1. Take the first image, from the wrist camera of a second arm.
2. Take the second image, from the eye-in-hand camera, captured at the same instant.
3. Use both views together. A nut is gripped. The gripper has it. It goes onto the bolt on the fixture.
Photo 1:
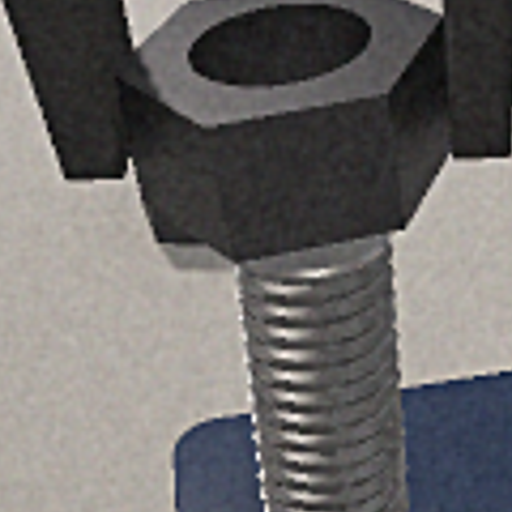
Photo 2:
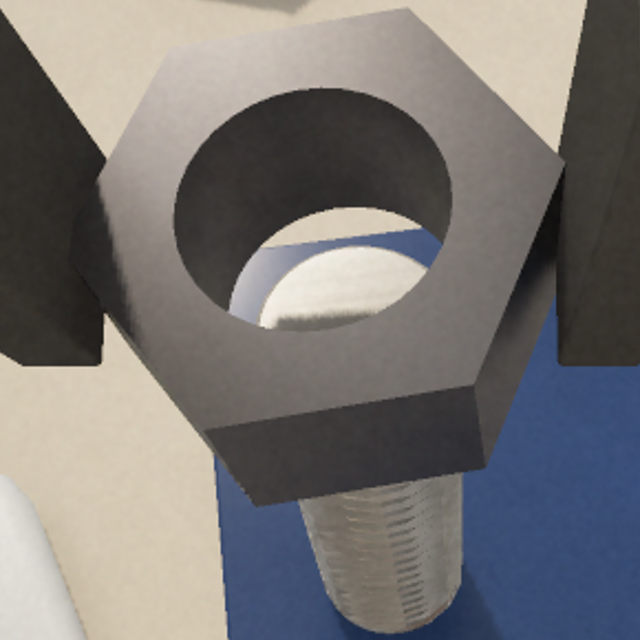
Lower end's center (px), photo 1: (303, 173)
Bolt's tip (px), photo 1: (311, 231)
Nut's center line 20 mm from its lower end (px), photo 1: (280, 45)
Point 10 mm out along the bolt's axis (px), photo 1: (305, 171)
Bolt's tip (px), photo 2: (356, 330)
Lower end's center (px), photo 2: (347, 311)
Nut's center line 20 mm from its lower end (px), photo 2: (313, 207)
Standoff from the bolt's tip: 12 mm
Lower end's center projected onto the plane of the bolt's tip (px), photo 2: (355, 368)
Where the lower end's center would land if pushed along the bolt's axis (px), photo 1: (310, 248)
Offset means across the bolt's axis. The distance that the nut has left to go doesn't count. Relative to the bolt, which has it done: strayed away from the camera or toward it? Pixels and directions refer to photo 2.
toward
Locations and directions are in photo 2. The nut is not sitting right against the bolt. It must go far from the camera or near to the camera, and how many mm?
Far from the camera, by 5 mm.
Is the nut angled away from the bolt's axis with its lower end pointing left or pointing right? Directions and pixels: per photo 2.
Right
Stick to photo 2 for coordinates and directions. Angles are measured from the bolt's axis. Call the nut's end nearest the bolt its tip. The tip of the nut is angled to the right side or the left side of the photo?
It is angled to the right side.
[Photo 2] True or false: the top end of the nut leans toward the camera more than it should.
True
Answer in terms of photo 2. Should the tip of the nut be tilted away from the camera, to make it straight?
No
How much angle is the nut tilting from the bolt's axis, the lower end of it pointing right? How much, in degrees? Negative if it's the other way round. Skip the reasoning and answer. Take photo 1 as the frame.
4
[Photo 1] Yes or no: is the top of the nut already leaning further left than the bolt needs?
yes
